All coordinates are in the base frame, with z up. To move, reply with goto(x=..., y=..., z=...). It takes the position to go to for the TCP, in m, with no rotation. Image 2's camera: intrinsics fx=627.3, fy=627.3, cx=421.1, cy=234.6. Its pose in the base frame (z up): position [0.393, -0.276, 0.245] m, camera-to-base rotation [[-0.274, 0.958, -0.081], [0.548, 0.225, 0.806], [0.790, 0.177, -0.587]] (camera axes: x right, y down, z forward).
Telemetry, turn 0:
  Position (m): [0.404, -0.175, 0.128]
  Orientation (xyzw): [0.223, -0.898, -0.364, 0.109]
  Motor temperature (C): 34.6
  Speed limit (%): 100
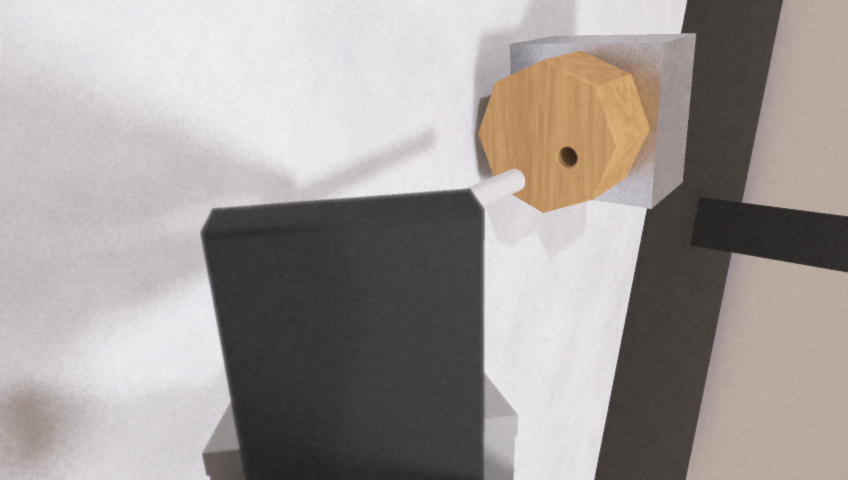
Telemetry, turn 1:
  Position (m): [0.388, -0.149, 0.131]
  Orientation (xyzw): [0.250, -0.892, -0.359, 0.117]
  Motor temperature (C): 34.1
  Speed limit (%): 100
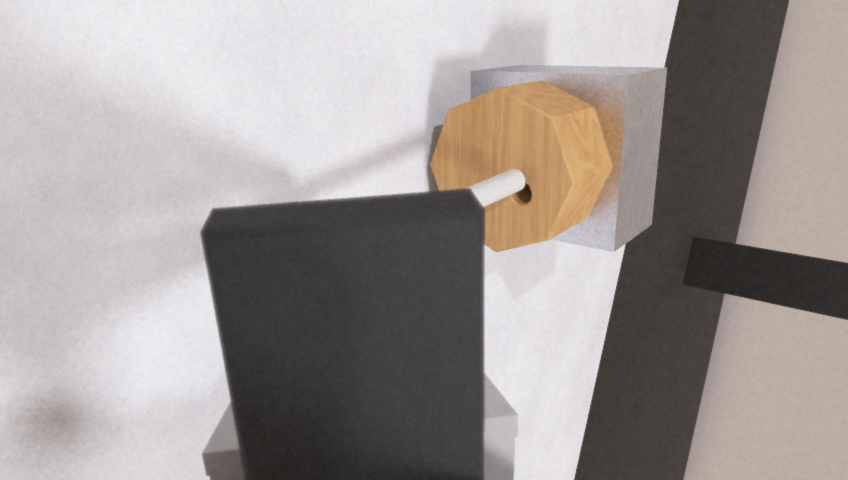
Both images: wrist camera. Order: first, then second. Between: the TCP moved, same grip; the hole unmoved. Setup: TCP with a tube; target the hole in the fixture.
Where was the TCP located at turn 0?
[0.404, -0.175, 0.128]

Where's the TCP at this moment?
[0.388, -0.149, 0.131]
